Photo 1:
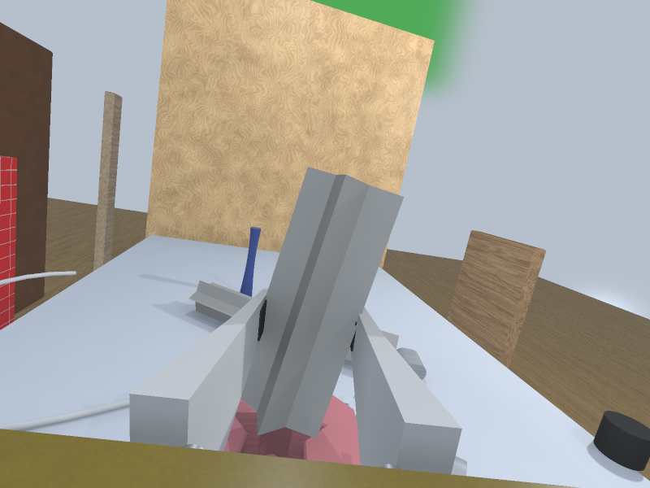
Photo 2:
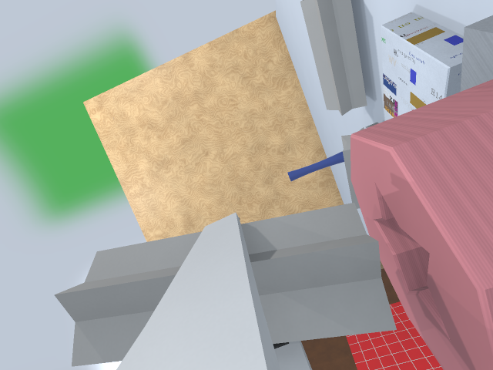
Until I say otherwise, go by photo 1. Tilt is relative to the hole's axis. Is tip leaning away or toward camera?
toward
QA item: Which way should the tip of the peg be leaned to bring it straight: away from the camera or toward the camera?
The tip should be leaned 4° away from the camera.
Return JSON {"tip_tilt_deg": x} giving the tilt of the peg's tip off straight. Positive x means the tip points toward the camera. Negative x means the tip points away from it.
{"tip_tilt_deg": 4}
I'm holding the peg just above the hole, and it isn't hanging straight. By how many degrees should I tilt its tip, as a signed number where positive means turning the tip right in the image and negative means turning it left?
8°
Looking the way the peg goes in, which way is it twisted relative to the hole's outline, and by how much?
Counterclockwise, 17°
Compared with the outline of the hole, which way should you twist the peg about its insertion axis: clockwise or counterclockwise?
Twist it clockwise.
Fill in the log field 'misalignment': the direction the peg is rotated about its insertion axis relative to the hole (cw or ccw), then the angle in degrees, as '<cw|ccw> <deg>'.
ccw 17
